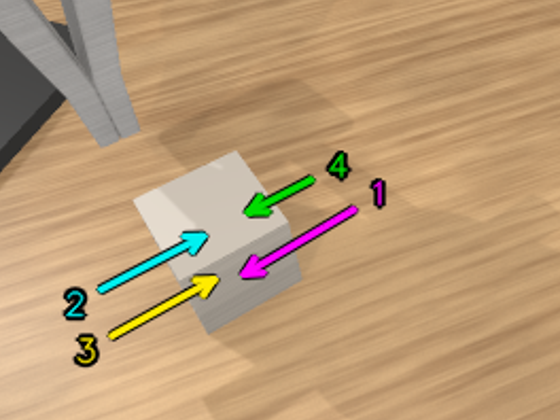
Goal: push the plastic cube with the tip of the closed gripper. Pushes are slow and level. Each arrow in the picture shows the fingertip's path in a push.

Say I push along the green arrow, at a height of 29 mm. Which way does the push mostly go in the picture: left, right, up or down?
left

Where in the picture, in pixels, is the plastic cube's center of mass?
(222, 241)

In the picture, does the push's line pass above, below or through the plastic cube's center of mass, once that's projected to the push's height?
Through it

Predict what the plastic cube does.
It slides along with almost no turn.
